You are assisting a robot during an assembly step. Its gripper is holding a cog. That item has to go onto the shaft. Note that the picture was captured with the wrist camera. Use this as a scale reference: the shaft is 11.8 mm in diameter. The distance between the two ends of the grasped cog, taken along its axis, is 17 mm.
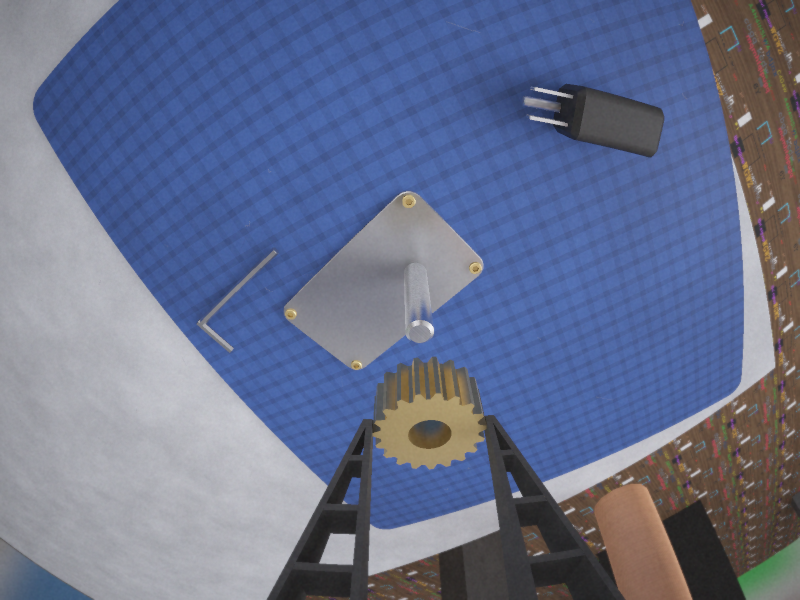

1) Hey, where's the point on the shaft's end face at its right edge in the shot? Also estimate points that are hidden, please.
(430, 333)
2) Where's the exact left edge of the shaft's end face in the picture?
(409, 334)
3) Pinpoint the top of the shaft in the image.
(419, 334)
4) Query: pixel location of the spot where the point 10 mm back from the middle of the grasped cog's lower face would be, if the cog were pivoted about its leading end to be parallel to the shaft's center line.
(428, 418)
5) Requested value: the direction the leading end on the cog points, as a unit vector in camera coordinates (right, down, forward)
[0.00, -0.50, 0.86]
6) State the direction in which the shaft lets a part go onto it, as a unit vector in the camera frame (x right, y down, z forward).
[0.00, -0.50, 0.86]
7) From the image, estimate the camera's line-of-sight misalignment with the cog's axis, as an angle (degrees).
43.2
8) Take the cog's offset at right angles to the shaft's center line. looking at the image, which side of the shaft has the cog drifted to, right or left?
right
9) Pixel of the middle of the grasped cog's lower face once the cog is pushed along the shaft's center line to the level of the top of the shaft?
(422, 334)
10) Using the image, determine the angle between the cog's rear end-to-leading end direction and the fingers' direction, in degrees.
0.1
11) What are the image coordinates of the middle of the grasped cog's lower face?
(427, 397)
